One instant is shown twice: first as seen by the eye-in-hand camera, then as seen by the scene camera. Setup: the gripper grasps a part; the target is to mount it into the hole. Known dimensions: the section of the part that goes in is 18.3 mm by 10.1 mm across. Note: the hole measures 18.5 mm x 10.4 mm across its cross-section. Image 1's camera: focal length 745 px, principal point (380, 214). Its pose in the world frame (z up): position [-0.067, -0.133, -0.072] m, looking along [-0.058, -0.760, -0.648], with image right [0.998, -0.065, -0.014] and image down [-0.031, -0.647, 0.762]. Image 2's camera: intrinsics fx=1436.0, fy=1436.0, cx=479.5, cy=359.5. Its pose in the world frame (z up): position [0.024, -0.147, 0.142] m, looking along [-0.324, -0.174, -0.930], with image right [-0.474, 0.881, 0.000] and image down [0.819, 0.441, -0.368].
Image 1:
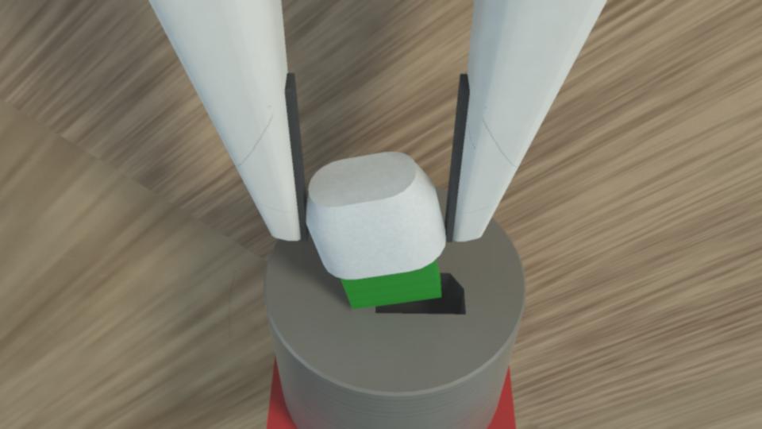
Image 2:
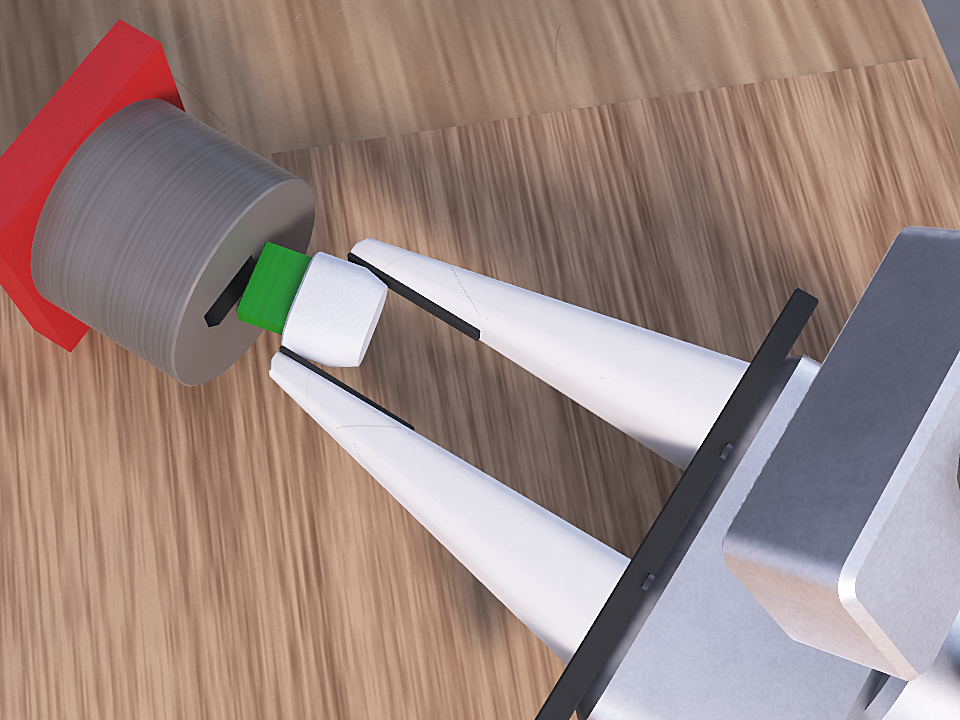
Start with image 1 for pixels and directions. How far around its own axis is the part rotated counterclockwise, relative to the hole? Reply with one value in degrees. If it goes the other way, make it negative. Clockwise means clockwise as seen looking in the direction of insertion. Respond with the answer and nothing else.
+1
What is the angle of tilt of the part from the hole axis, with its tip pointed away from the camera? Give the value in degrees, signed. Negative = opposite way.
-5
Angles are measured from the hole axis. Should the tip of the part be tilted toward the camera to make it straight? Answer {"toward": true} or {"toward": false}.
{"toward": false}
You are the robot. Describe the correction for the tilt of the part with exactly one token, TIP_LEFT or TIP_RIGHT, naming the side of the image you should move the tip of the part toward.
TIP_LEFT
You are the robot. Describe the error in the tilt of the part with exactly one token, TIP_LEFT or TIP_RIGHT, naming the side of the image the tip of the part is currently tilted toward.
TIP_RIGHT
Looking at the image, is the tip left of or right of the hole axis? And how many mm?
4.9 mm left
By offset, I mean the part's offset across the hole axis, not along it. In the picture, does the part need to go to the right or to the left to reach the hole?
It needs to go to the right.
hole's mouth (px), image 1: (420, 292)
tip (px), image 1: (396, 285)
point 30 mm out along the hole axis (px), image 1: (427, 196)
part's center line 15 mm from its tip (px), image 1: (380, 235)
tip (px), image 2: (252, 283)
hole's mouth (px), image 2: (231, 294)
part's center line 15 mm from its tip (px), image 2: (312, 304)
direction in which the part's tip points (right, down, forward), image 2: [-0.94, -0.33, 0.03]
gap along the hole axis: 2.3 mm
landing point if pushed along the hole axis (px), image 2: (244, 278)
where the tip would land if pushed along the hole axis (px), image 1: (396, 291)
